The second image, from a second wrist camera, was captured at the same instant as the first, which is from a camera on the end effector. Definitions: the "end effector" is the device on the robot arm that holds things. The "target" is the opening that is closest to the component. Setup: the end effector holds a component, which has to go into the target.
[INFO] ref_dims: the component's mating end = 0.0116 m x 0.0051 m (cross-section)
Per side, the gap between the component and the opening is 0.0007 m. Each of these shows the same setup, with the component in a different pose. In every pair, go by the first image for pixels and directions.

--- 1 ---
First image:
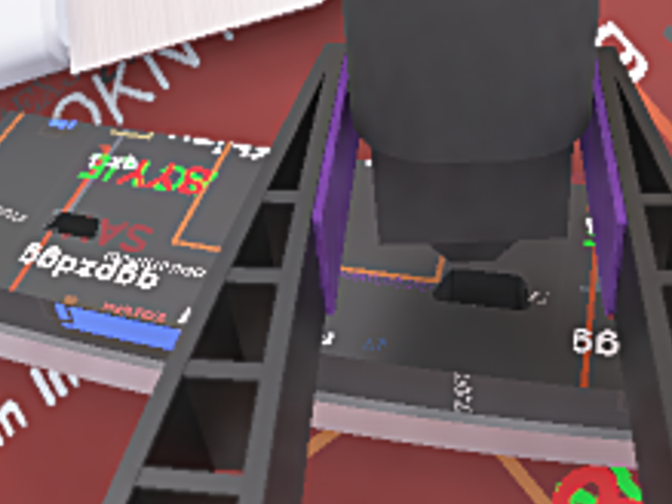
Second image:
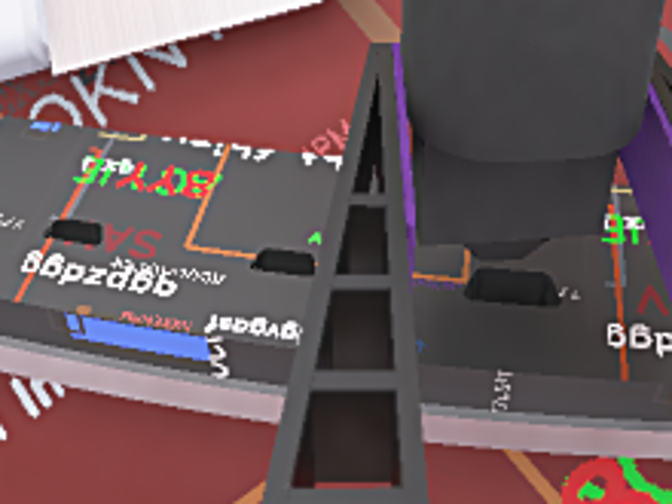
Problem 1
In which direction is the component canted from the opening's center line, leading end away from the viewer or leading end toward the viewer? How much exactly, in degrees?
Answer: 0.9° toward
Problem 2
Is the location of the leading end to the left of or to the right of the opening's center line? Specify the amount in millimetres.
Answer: 1.6 mm left
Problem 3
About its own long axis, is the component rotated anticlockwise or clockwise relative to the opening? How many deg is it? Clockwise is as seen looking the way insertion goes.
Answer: 12.1° anticlockwise
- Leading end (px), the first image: [471, 255]
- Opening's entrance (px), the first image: [483, 288]
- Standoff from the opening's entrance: 2.7 mm

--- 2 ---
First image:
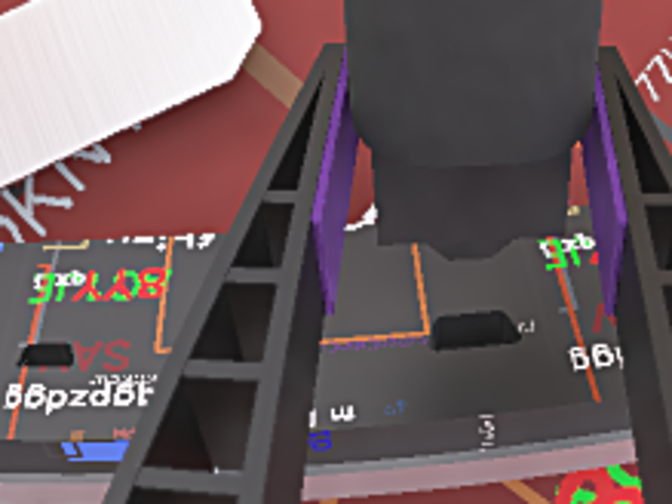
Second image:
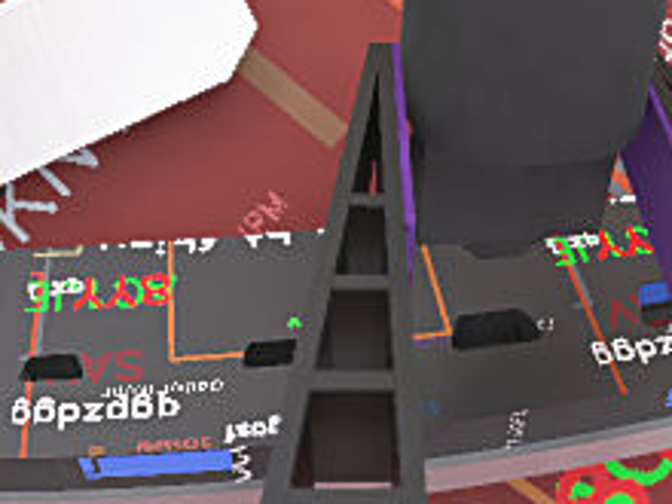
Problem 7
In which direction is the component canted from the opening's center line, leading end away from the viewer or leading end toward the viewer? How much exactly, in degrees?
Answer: 0.0°
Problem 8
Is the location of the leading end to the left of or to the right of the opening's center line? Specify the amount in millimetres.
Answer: 0.5 mm left
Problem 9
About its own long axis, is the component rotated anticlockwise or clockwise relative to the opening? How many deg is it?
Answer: 3.3° clockwise
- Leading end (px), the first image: [468, 252]
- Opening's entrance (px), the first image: [473, 330]
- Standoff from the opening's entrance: 11.9 mm

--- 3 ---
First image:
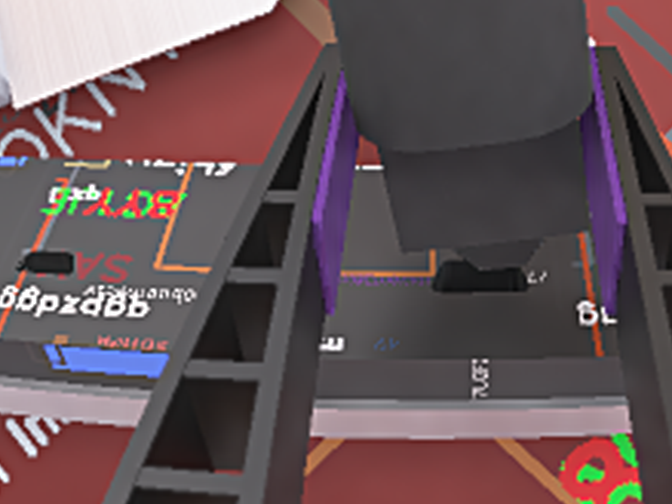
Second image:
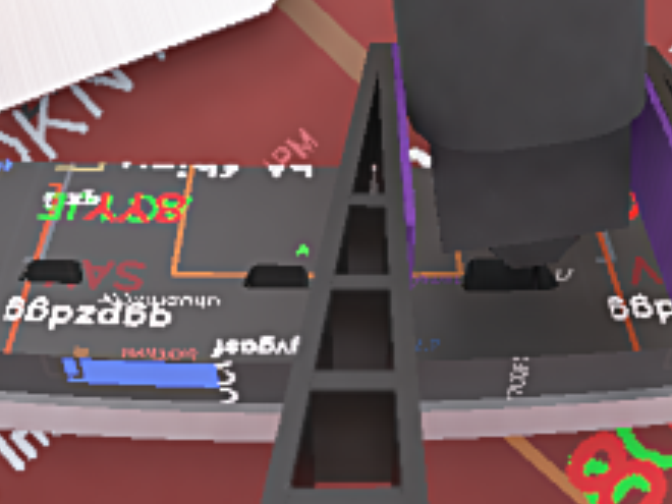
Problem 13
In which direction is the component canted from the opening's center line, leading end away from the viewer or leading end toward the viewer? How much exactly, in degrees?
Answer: 5.8° toward
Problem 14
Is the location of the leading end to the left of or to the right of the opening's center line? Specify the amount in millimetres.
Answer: 2.9 mm right
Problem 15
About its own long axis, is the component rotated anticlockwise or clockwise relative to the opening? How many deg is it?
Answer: 0.7° clockwise
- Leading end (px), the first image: [502, 262]
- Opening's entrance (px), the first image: [480, 275]
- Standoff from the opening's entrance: 3.0 mm
